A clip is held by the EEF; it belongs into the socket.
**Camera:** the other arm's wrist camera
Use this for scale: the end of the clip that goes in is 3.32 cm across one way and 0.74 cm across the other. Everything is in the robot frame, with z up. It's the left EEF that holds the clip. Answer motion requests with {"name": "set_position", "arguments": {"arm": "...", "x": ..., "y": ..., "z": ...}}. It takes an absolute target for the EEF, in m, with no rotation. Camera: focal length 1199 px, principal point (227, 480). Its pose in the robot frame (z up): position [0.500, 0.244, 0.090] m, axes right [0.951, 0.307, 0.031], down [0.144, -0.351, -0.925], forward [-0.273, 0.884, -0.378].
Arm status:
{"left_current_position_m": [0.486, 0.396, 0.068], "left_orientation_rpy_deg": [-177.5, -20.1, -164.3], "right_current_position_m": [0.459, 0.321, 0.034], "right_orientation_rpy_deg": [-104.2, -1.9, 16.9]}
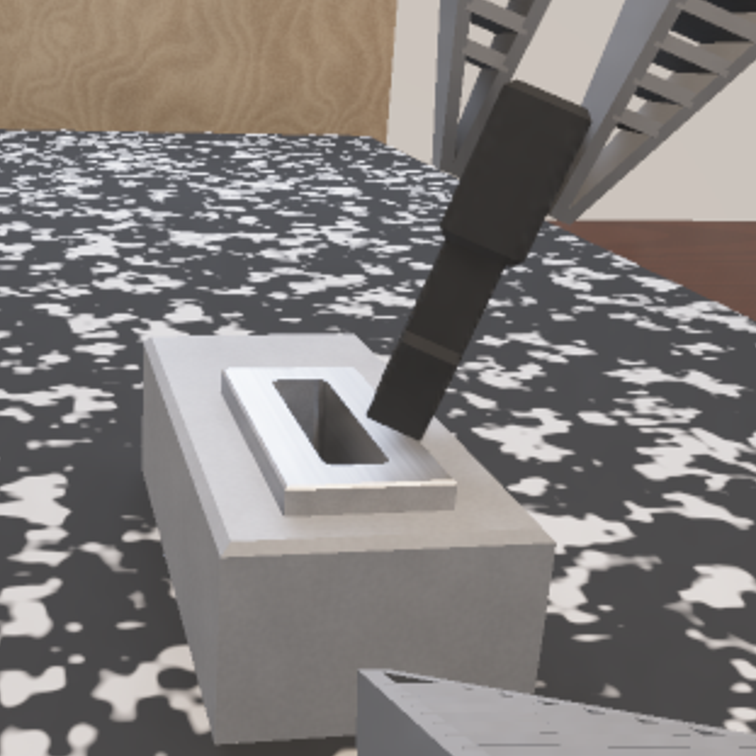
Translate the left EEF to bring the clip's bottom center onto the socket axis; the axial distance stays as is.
{"name": "set_position", "arguments": {"arm": "left", "x": 0.476, "y": 0.395, "z": 0.068}}
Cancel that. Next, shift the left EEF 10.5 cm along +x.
{"name": "set_position", "arguments": {"arm": "left", "x": 0.591, "y": 0.396, "z": 0.068}}
